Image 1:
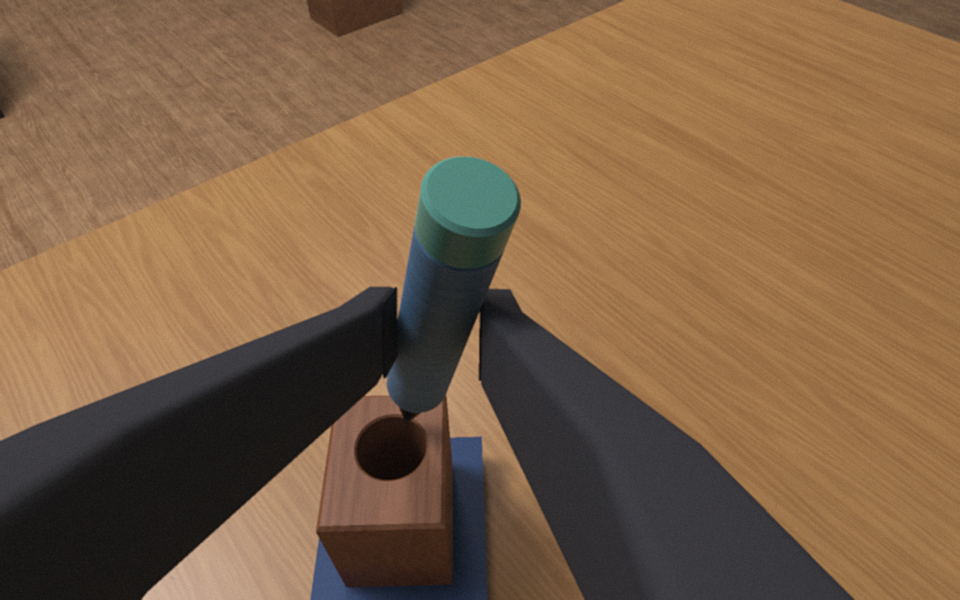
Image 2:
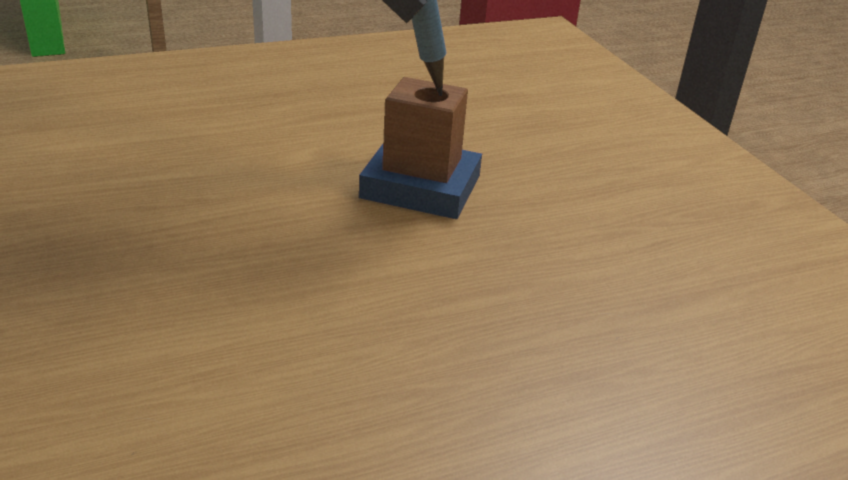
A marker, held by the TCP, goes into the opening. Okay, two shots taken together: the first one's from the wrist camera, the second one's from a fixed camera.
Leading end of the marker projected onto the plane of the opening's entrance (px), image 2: [440, 99]
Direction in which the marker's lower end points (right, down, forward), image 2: [0.18, 0.72, 0.67]

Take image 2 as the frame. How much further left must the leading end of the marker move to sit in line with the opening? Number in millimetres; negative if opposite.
7

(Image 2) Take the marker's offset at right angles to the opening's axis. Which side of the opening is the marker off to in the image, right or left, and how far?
Right, 7 mm
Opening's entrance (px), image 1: [391, 446]
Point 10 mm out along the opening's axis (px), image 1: [387, 431]
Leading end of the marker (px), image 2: [440, 95]
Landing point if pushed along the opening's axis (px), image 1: [407, 424]
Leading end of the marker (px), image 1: [407, 419]
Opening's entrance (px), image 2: [431, 94]
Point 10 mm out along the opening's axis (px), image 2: [432, 80]

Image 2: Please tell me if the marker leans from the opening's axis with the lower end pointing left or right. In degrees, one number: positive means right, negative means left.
13

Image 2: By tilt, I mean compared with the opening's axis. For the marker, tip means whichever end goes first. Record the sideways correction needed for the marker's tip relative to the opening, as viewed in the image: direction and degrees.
Left, 13°

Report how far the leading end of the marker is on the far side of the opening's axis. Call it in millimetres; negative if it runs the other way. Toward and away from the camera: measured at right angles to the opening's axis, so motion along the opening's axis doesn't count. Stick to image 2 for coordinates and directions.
-7

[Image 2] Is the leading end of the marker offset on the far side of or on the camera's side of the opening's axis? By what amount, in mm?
Camera's side, 7 mm

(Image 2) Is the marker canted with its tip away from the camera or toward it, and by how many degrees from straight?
Tip away from the camera, 8°

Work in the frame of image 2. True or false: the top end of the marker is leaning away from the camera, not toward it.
False
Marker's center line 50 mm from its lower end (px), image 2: [427, 28]
